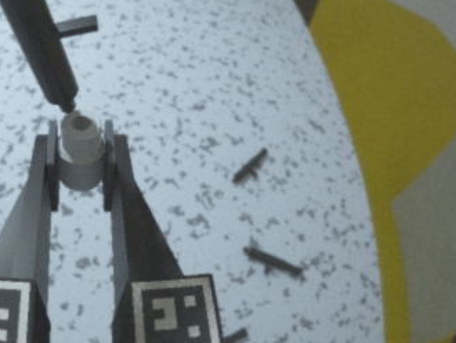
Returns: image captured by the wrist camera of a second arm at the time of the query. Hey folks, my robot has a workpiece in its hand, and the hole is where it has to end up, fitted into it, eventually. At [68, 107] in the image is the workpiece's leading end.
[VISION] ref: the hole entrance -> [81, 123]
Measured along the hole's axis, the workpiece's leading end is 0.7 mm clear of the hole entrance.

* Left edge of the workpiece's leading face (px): [60, 108]
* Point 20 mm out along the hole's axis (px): [81, 61]
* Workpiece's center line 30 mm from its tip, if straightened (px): [65, 7]
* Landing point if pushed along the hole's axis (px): [68, 109]

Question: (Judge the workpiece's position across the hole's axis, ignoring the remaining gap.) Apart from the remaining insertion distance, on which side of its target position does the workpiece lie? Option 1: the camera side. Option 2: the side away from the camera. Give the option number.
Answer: 2

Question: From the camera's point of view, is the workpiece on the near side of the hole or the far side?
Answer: The far side.

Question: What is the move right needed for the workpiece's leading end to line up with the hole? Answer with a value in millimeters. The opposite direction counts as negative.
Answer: 3.3

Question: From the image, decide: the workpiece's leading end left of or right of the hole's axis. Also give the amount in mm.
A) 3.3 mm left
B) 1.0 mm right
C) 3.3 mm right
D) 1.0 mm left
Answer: A

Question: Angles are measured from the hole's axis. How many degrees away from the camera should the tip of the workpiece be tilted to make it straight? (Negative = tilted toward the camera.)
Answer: -6°

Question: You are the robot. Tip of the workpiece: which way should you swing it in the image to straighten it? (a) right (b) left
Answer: b
